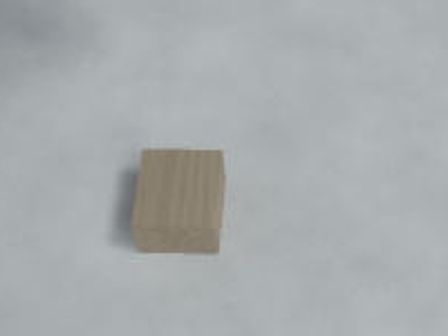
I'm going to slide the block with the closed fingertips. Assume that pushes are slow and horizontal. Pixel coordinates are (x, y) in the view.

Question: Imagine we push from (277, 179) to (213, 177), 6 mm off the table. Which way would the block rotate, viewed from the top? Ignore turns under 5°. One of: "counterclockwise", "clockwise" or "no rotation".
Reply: counterclockwise
